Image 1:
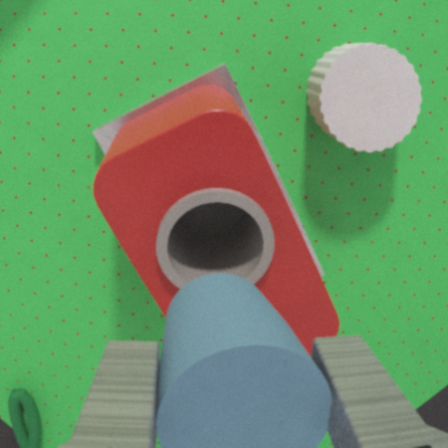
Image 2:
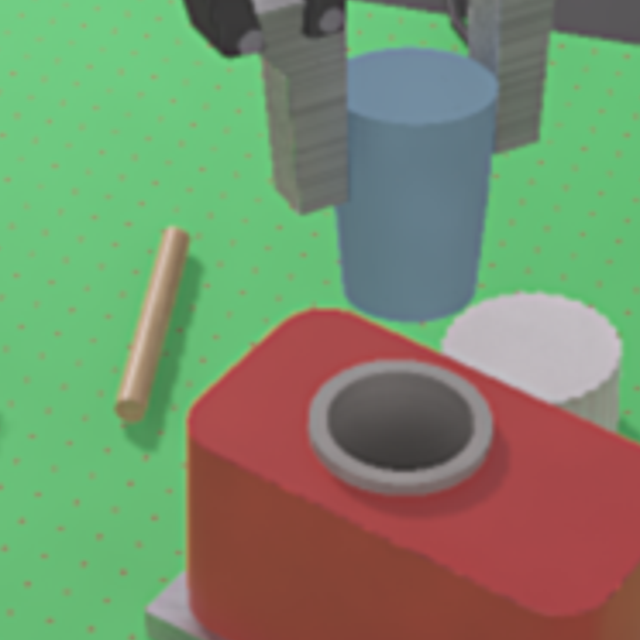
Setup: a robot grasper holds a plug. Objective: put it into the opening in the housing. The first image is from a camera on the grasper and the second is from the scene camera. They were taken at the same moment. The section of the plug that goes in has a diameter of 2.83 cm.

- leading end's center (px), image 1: (217, 321)
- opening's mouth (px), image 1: (215, 247)
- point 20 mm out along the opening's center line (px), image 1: (220, 279)
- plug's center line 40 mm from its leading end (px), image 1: (244, 416)
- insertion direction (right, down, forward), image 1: [0.00, -0.28, 0.96]
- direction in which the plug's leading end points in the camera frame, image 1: [-0.05, -0.13, 0.99]
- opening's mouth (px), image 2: (400, 420)
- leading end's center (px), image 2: (409, 288)
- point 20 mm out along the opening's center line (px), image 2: (405, 343)
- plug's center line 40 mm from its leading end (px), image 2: (412, 93)
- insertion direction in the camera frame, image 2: [-0.08, 0.74, 0.67]
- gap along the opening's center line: 36 mm
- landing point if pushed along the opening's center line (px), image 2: (400, 431)
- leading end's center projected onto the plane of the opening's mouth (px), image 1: (210, 254)

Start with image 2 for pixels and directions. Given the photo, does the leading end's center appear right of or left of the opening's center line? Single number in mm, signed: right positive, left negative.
0

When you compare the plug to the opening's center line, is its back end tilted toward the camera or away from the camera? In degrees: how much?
away, 8.9 degrees

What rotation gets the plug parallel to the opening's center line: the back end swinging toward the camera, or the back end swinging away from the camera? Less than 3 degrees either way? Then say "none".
toward

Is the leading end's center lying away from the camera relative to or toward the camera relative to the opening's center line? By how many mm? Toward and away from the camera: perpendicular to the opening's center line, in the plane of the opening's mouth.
toward, 3 mm

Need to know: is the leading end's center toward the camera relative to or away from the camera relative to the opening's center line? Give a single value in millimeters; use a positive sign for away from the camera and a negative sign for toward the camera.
-3

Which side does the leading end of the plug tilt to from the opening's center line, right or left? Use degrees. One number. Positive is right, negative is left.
2.3

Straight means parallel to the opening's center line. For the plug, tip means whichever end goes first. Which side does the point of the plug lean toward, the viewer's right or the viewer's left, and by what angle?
The viewer's right, 2.3°
